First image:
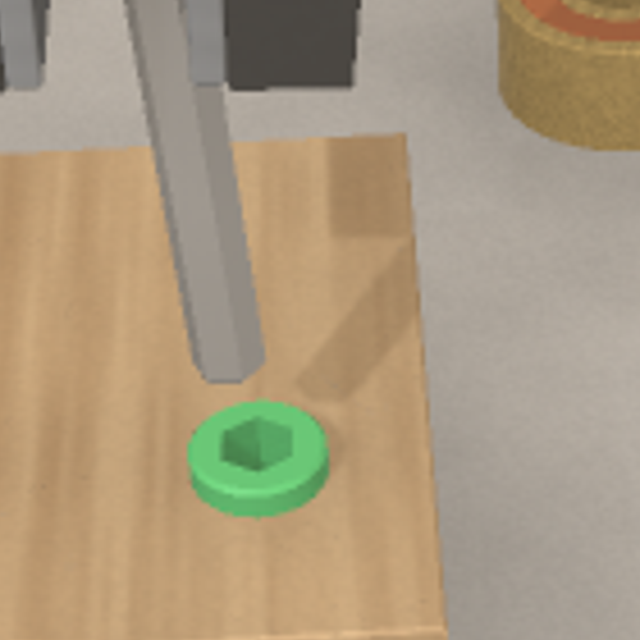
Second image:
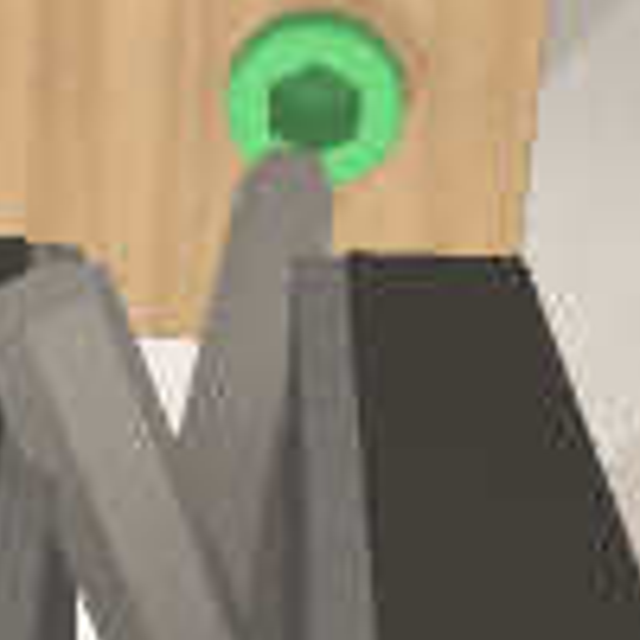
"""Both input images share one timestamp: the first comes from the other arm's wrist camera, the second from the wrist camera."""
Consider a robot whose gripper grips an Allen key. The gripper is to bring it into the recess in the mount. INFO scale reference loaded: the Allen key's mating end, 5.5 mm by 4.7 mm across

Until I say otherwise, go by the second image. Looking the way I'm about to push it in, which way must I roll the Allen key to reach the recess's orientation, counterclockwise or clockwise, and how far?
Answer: Clockwise, 21.6°.
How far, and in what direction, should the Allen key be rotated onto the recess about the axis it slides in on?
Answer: 21.6 degrees clockwise
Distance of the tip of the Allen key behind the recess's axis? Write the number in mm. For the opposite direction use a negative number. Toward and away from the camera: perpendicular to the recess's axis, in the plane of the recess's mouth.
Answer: 1
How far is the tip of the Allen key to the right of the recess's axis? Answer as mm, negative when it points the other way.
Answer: -1
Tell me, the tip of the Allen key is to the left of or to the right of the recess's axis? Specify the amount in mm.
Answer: 1 mm left
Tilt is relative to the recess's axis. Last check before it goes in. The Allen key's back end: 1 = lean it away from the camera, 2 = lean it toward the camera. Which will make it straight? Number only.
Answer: 1
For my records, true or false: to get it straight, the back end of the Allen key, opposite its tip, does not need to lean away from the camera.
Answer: False
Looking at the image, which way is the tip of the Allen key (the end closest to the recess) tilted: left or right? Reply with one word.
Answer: right
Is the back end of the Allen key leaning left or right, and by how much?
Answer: Left, 2.9°
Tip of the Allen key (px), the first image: (230, 365)
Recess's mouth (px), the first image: (257, 444)
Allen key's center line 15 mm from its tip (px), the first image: (199, 190)
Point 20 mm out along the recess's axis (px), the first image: (233, 230)
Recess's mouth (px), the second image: (314, 109)
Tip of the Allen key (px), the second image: (288, 185)
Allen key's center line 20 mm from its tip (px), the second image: (257, 347)
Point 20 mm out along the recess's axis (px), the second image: (308, 270)
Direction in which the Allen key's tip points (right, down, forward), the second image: [0.11, -0.41, 0.90]
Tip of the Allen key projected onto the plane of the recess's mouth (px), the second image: (292, 121)
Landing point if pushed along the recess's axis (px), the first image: (240, 452)
